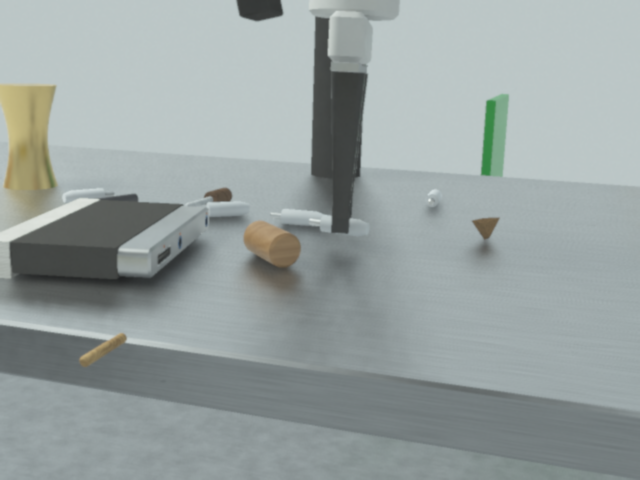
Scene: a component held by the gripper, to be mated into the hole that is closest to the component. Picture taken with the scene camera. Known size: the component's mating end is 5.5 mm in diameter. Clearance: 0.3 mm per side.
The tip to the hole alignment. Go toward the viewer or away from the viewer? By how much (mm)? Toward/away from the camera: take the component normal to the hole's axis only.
Hard to tell from this view: probably between 15.0 mm toward and 2.0 mm toward. A closer look or another angle would help.

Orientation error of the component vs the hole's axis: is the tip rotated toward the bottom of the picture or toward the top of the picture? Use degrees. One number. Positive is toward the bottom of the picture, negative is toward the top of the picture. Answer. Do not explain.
-5

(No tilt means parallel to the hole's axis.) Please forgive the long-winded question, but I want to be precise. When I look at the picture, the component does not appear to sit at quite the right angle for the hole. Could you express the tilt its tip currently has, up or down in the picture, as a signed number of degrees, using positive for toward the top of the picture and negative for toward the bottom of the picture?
+5°

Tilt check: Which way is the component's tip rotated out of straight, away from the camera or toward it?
The tip is rotated 18° away from the camera.

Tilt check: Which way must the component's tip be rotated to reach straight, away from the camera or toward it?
The tip must be rotated 18° toward the camera.

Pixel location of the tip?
[309, 221]

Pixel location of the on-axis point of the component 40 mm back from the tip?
[359, 228]

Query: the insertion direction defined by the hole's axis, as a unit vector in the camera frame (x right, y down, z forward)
[-0.99, -0.05, 0.10]

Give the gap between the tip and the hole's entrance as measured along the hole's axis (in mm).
78.0 mm

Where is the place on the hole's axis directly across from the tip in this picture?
[308, 226]

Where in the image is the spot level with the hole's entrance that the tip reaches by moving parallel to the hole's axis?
[208, 216]

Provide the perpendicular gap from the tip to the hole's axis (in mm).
5.4 mm
